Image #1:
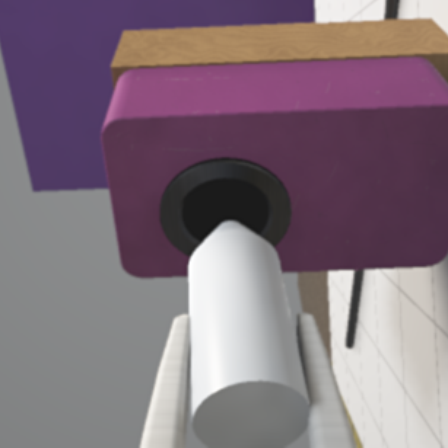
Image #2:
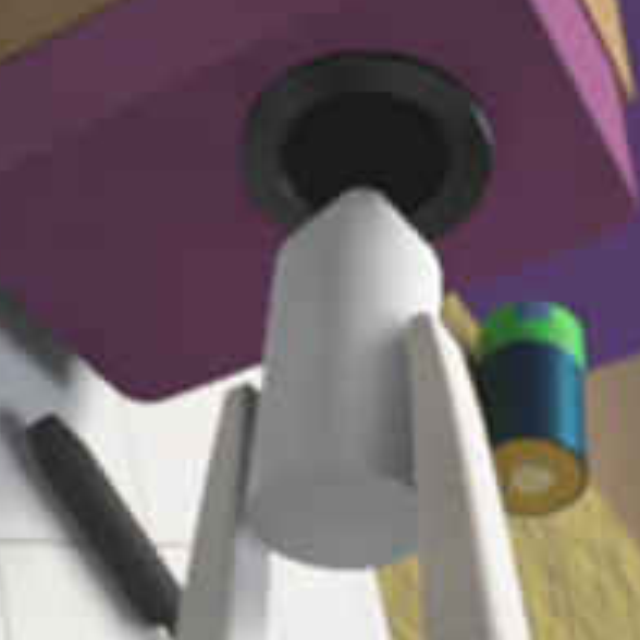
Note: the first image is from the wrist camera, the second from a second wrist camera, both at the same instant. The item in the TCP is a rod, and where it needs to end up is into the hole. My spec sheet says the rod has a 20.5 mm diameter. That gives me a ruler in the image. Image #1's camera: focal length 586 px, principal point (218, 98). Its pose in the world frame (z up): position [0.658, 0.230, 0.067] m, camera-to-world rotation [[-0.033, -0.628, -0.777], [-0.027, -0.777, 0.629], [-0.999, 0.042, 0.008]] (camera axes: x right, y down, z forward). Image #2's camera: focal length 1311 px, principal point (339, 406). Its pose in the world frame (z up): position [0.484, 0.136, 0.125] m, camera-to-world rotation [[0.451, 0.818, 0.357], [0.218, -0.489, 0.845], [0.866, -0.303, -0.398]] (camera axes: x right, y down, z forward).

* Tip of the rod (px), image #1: (230, 231)
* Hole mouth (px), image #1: (225, 216)
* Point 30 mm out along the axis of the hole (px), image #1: (228, 308)
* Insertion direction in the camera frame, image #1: [-0.01, -0.47, 0.88]
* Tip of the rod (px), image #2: (362, 207)
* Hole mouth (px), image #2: (366, 166)
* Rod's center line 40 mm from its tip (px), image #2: (343, 455)
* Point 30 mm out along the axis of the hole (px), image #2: (363, 331)
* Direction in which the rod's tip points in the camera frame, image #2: [0.06, -0.79, 0.62]
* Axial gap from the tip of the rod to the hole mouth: 6.9 mm
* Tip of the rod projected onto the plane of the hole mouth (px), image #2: (362, 173)
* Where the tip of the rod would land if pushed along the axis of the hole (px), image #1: (229, 213)
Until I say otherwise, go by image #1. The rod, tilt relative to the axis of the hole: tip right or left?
Left
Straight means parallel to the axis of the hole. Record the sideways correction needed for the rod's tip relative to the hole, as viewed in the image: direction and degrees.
Right, 2.7°
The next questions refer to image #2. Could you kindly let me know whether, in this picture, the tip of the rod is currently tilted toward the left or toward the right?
The tip is tilted toward the right.
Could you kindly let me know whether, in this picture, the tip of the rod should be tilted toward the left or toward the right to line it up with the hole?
The tip should be tilted toward the left.
